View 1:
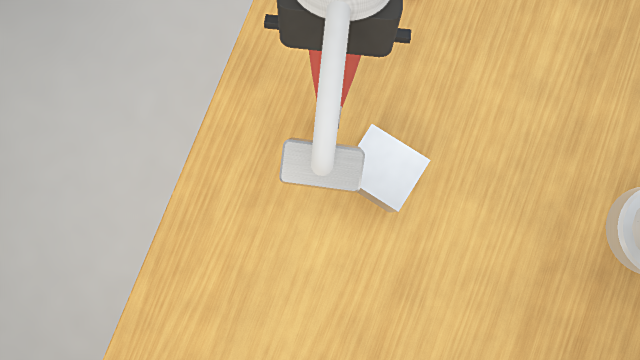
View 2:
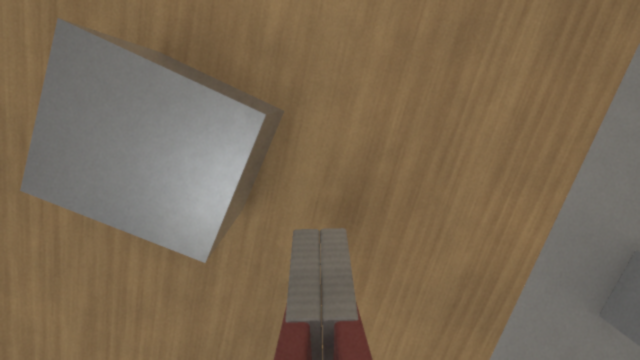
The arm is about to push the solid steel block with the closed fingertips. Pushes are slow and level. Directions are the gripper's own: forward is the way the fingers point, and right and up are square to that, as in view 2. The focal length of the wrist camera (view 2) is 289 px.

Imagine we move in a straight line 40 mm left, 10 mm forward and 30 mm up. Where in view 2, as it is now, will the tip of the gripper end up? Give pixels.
(215, 180)

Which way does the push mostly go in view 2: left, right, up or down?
left

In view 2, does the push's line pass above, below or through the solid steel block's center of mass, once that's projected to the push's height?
Through it

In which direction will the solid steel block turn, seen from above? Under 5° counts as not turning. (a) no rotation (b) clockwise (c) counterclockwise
a
